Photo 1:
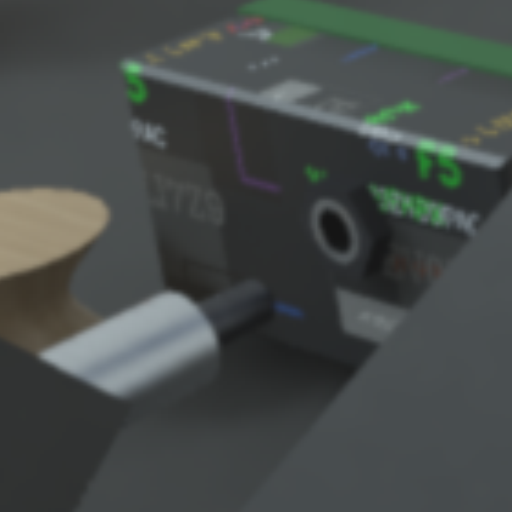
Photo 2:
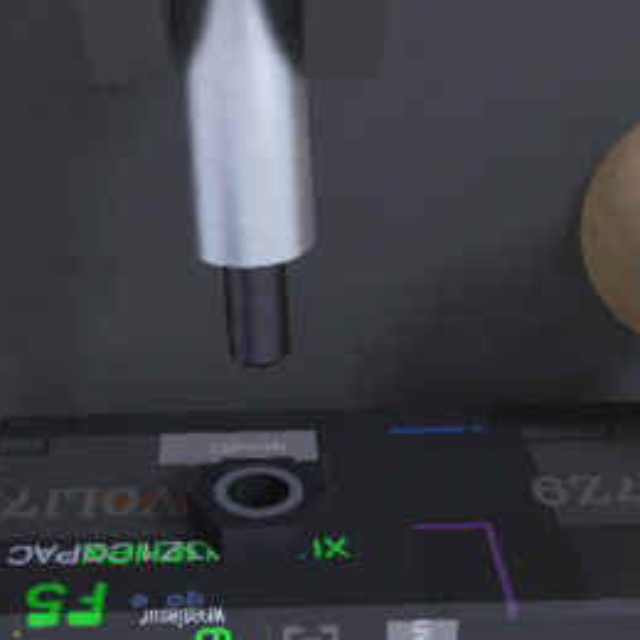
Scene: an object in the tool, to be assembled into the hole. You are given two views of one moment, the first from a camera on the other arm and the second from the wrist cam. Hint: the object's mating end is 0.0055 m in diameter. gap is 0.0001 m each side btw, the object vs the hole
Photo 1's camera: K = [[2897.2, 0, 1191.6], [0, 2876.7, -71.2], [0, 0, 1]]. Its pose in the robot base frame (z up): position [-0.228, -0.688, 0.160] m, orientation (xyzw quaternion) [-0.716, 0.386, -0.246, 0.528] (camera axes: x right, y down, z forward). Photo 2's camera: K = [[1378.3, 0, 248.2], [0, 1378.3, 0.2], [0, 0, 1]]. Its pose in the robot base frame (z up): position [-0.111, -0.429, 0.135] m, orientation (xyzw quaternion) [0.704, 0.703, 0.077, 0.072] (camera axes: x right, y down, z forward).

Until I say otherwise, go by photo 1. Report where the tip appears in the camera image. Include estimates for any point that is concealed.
[263, 298]
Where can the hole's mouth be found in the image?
[335, 230]
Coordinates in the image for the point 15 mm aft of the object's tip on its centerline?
[154, 354]
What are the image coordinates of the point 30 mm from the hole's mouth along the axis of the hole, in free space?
[110, 337]
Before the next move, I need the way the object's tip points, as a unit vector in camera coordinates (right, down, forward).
[0.53, -0.30, 0.80]
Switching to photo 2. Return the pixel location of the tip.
[260, 357]
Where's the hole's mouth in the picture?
[258, 490]
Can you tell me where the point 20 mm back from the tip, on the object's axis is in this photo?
[245, 142]
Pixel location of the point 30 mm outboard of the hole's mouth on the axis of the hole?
[250, 164]
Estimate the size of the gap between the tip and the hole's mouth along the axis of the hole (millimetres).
10.6
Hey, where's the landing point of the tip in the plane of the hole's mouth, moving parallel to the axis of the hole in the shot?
[262, 465]
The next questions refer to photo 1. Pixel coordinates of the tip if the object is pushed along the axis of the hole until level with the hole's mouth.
[338, 262]
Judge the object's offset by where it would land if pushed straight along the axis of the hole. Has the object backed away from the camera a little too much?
Yes
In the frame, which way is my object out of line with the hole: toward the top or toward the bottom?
bottom
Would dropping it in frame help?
No
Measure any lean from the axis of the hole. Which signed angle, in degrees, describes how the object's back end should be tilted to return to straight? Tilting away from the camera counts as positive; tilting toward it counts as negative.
+2°
